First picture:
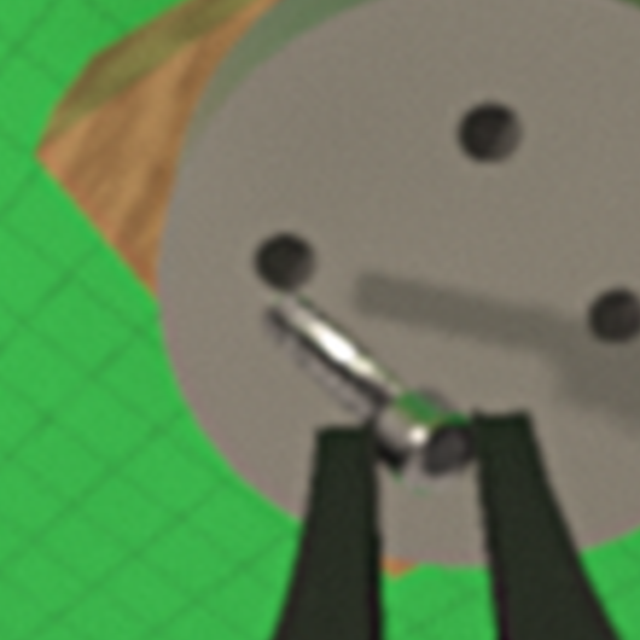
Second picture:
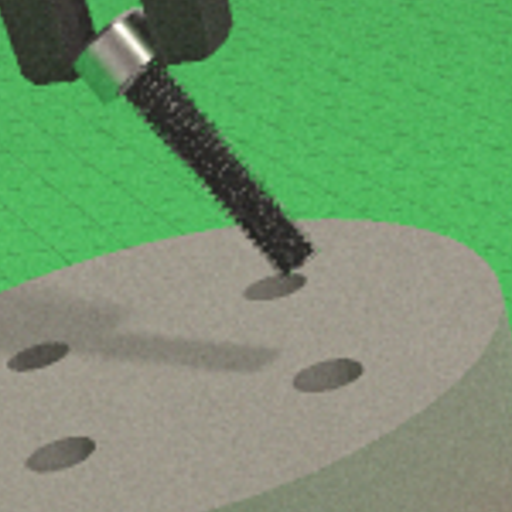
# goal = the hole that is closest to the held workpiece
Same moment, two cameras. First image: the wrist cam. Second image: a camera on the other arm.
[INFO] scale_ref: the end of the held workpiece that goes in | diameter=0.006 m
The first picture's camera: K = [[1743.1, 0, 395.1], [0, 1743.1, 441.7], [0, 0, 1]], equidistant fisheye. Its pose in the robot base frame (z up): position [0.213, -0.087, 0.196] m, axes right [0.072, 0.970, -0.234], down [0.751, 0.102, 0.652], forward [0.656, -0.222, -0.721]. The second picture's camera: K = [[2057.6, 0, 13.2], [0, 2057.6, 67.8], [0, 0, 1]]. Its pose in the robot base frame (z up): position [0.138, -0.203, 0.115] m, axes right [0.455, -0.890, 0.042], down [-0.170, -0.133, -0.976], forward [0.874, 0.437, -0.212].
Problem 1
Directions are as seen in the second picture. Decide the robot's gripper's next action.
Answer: Swing the held workpiece's rear end 26° right and 20° toward the camera, pivoting on its tip. Move the held workpiece 1 mm toward the camera. Then slide it straight in.
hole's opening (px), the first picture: [285, 262]
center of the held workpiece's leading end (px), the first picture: [283, 314]
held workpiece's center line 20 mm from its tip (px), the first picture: [383, 404]
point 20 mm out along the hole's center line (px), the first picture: [279, 346]
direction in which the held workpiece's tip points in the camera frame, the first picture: [-0.55, -0.50, 0.67]
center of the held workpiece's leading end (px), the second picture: [302, 266]
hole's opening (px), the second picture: [327, 375]
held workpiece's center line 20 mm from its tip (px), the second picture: [171, 112]
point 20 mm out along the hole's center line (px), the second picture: [278, 190]
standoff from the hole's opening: 12 mm
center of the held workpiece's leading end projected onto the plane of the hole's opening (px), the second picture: [330, 372]
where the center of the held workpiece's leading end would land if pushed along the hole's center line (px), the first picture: [285, 268]
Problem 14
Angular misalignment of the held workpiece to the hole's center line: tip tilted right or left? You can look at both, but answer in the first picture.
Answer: left
